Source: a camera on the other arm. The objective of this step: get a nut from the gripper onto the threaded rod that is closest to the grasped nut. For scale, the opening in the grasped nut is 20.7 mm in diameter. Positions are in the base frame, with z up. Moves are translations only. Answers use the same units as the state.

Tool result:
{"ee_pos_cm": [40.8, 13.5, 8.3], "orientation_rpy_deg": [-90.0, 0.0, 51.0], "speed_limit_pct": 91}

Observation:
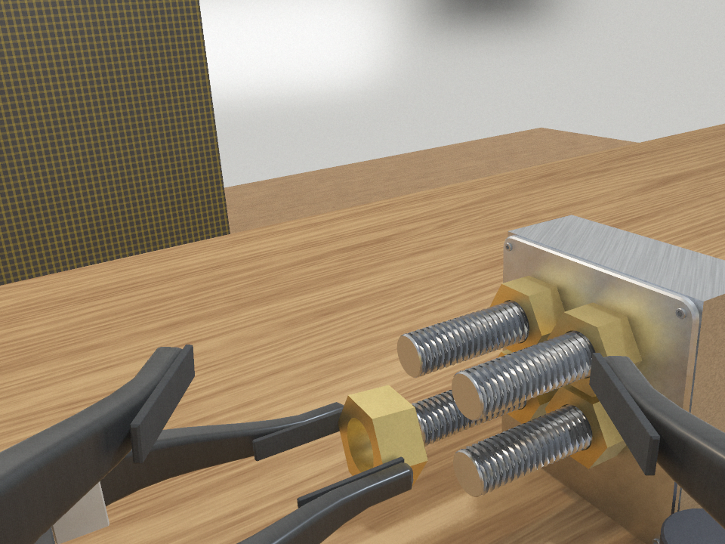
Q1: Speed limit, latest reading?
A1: 91%
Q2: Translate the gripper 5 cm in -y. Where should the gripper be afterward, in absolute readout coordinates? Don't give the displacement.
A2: [40.8, 8.5, 8.3]
